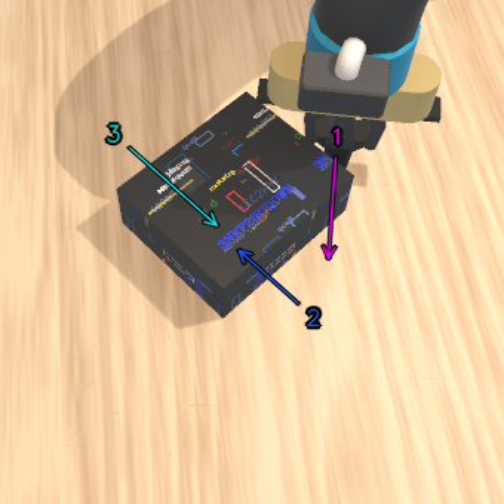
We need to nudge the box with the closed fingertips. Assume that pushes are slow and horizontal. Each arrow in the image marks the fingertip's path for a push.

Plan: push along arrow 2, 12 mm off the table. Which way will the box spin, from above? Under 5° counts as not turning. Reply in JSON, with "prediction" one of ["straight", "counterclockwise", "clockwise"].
{"prediction": "clockwise"}
